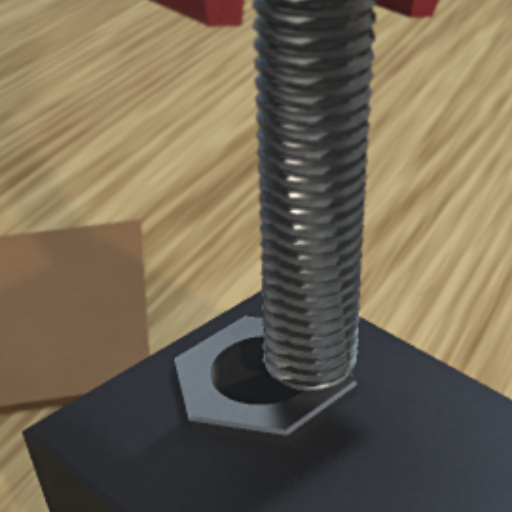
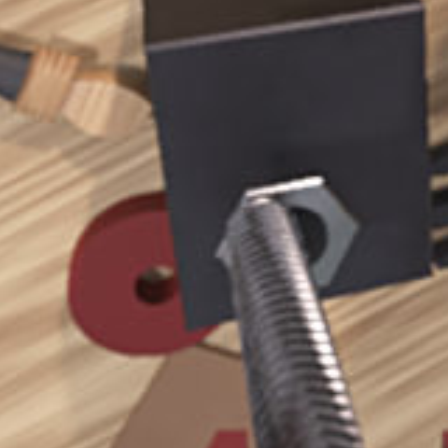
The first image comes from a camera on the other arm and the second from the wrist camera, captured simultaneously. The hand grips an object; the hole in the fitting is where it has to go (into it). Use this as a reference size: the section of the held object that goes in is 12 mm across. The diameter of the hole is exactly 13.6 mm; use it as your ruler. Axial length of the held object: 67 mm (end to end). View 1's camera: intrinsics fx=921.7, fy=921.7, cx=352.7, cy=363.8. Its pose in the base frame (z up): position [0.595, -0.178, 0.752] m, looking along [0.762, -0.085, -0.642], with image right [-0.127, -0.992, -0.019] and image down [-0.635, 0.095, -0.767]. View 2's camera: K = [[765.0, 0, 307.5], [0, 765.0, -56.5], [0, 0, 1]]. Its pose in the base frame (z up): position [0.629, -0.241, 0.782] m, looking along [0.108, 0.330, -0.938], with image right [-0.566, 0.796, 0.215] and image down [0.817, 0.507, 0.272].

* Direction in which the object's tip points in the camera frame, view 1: [-0.04, 0.75, 0.66]
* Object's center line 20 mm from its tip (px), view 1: (311, 227)
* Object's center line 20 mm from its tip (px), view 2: (279, 313)
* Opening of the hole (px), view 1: (263, 368)
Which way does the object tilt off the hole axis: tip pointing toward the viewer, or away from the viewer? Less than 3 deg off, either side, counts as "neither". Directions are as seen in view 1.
neither
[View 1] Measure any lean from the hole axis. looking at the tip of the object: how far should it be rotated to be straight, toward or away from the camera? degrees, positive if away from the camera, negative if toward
-1.9°
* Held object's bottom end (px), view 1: (310, 361)
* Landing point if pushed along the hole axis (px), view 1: (310, 364)
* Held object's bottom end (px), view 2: (260, 229)
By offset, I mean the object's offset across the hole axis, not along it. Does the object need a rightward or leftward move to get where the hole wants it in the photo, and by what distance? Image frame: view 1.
Leftward, 5.9 mm
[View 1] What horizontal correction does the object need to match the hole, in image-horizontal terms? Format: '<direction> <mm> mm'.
left 5.9 mm
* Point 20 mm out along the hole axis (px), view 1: (249, 233)
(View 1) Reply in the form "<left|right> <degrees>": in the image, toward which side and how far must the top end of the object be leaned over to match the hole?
left 3.2
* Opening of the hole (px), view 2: (289, 241)
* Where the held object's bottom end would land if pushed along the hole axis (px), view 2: (260, 228)
